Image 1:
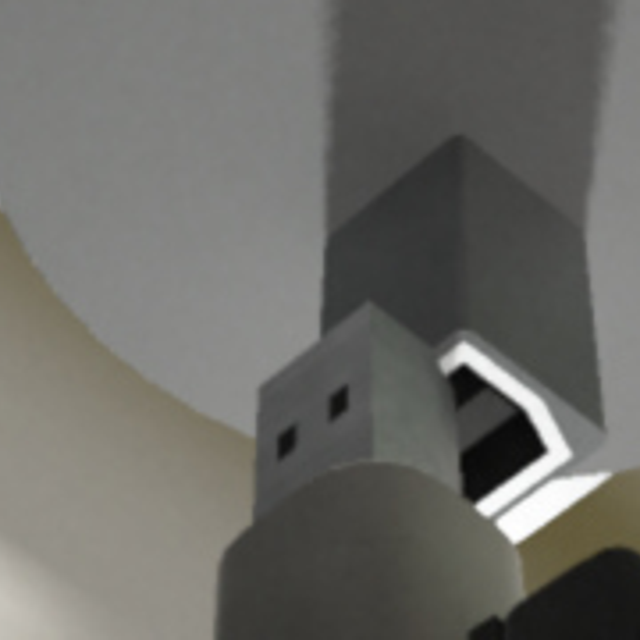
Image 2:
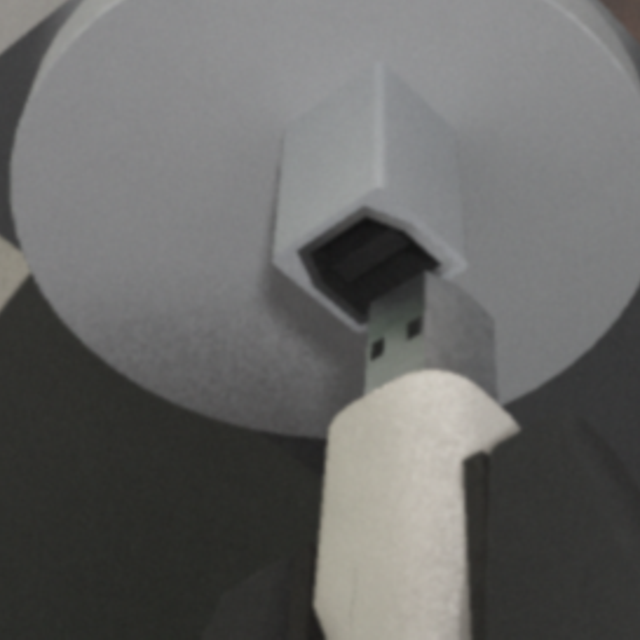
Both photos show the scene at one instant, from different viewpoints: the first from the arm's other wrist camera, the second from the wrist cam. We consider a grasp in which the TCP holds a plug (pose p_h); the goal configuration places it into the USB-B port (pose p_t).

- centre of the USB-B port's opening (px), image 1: [459, 442]
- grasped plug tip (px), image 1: [364, 379]
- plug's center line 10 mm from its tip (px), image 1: [367, 530]
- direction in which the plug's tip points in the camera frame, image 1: [-0.01, -0.48, 0.88]
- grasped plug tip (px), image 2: [426, 311]
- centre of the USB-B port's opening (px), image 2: [369, 262]
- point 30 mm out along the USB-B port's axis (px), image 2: [367, 618]
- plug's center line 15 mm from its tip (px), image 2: [424, 467]
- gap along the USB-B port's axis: 0.3 mm
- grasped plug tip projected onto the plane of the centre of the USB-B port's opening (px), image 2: [426, 309]
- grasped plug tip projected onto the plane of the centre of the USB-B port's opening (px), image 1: [364, 375]
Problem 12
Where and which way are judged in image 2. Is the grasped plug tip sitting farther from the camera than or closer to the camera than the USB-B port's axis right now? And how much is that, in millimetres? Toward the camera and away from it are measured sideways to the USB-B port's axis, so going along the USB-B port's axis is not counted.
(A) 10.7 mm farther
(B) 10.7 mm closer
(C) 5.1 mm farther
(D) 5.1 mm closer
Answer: C
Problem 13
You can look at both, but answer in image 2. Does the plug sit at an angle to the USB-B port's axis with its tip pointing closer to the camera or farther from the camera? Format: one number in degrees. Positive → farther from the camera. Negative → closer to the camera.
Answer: 0
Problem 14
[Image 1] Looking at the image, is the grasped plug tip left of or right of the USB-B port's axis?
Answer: left
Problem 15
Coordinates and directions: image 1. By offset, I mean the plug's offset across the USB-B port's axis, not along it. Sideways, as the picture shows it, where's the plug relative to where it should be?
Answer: Too far left
